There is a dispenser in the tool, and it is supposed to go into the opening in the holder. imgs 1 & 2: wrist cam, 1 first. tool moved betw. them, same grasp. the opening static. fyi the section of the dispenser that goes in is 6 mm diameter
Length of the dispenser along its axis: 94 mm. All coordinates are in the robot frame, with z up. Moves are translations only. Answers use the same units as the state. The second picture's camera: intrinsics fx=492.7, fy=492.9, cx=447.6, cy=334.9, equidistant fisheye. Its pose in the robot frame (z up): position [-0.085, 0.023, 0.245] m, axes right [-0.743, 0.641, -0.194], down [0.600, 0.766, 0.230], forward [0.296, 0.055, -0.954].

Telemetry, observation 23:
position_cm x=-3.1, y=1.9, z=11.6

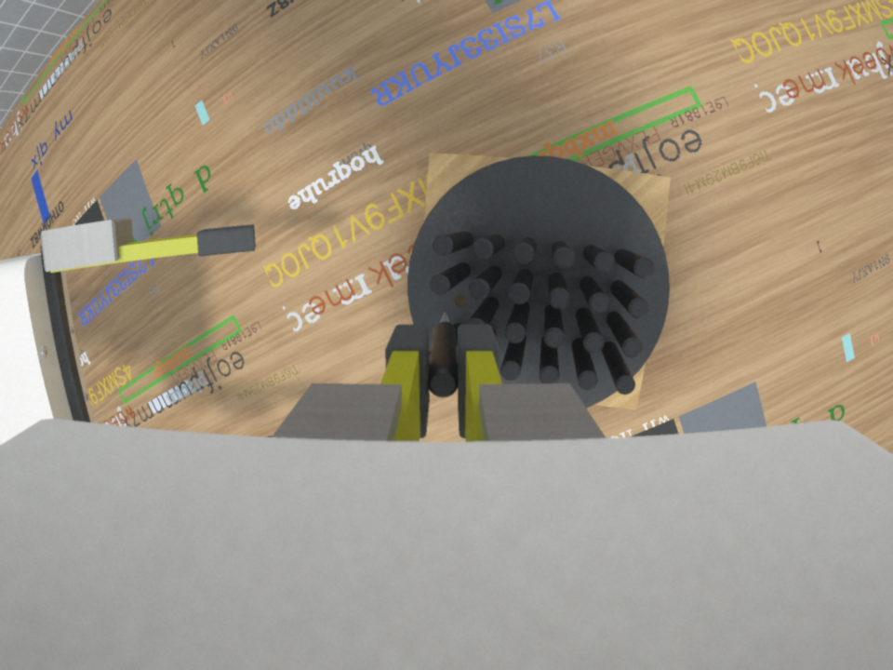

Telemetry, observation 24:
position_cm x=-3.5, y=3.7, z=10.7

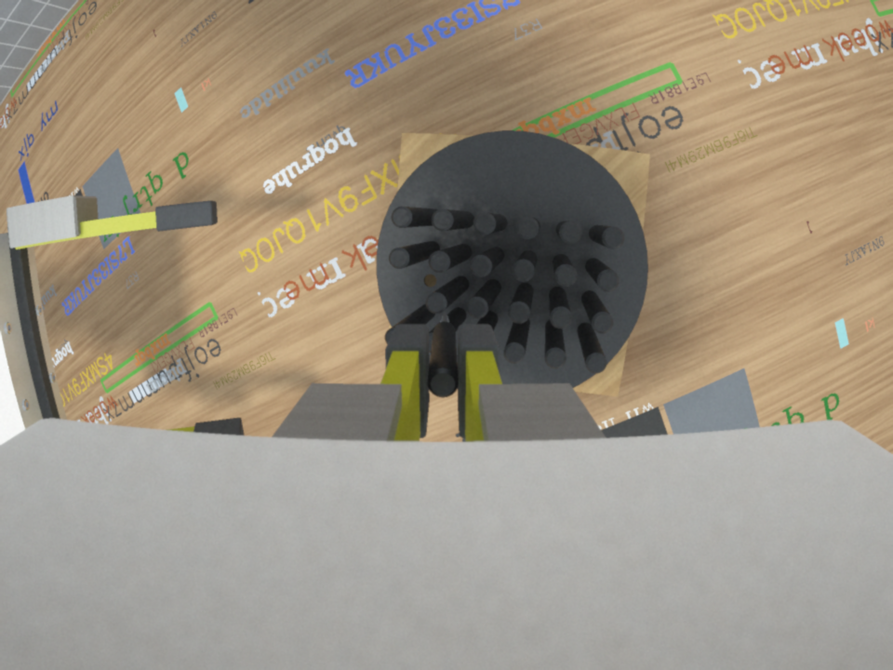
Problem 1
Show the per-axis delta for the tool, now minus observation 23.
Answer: x=-0.4, y=1.8, z=-0.9
